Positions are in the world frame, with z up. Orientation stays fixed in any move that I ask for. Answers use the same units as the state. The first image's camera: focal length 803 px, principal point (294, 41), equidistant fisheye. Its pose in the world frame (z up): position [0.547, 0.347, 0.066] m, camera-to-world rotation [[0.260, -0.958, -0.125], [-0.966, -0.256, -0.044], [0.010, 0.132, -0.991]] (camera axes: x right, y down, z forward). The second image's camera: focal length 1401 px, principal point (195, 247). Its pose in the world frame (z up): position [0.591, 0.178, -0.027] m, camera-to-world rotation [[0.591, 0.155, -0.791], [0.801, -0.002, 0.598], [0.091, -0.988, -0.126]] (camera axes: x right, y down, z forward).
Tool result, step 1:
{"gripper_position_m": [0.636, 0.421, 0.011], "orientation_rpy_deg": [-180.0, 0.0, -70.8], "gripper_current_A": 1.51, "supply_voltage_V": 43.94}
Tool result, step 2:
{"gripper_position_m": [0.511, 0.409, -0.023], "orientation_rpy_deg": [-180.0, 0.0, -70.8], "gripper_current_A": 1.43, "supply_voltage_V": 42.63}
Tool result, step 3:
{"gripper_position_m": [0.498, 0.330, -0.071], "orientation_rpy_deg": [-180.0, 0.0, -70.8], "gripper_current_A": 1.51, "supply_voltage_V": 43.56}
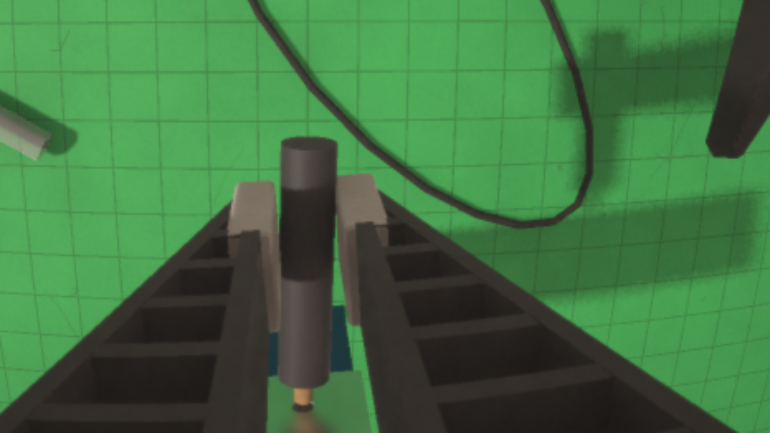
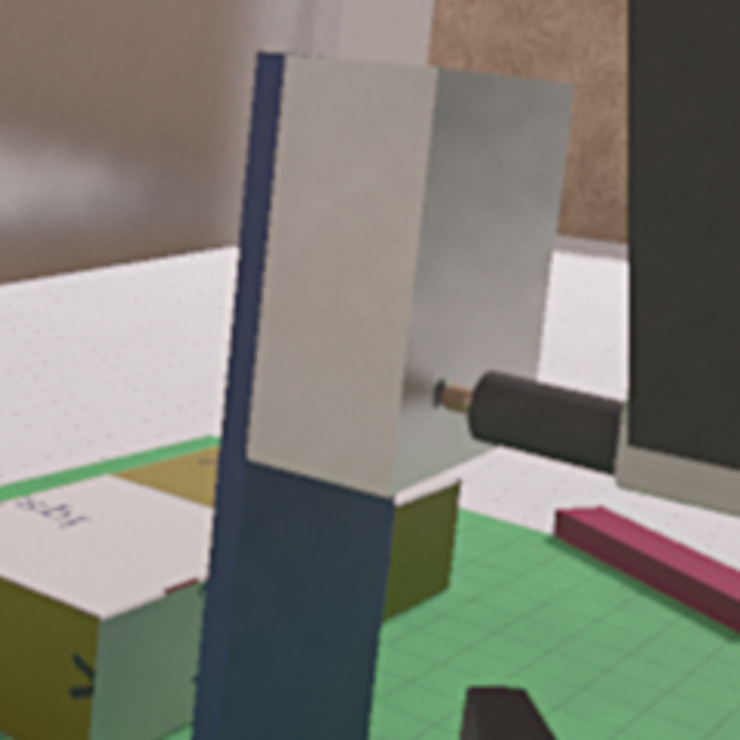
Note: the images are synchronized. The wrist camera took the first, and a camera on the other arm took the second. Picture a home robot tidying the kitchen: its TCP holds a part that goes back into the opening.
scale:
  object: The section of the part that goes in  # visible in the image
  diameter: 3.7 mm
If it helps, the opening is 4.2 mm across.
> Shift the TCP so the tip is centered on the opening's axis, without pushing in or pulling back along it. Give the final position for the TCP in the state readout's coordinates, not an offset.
[0.498, 0.330, -0.071]
